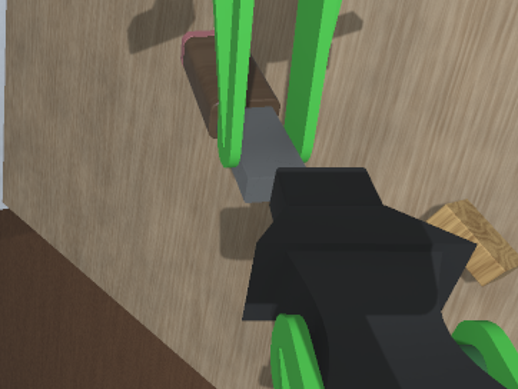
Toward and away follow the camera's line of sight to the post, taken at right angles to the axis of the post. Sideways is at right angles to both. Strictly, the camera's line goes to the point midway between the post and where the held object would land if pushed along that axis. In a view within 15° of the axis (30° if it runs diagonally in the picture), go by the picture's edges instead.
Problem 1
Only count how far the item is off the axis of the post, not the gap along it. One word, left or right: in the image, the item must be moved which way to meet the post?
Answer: left
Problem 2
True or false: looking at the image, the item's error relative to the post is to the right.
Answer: True
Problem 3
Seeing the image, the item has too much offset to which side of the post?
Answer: The right
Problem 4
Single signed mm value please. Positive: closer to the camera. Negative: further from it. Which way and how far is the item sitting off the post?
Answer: 10.5
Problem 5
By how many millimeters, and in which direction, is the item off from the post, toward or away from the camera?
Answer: 10.5 mm toward the camera
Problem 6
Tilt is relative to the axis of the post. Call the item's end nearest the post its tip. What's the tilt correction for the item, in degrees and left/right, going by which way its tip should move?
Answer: 6° left
